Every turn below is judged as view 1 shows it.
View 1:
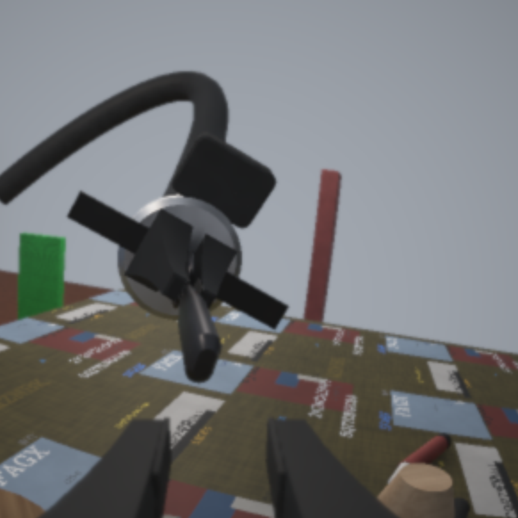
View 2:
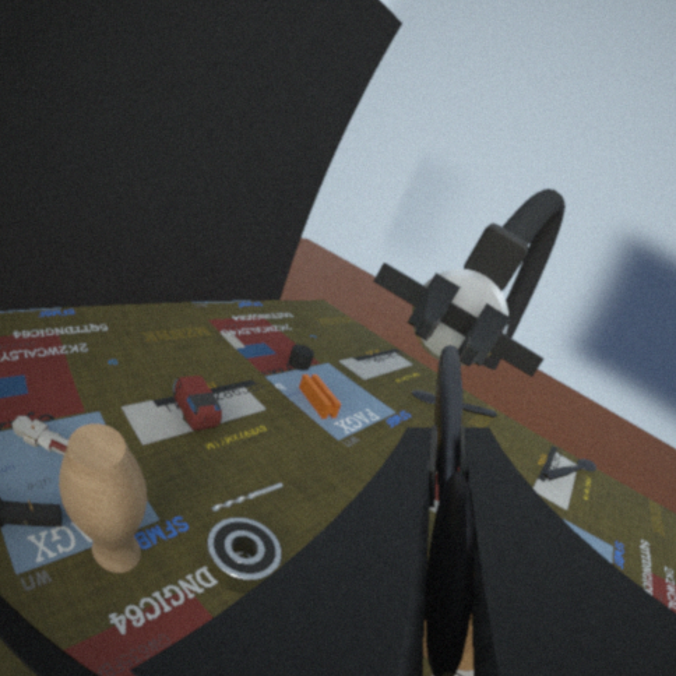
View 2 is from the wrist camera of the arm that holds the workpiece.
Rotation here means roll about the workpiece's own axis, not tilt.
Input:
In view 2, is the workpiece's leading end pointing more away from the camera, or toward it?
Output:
Away
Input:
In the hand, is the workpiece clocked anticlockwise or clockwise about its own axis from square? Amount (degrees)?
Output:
Anticlockwise, 11 degrees
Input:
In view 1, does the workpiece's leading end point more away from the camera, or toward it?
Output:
Toward
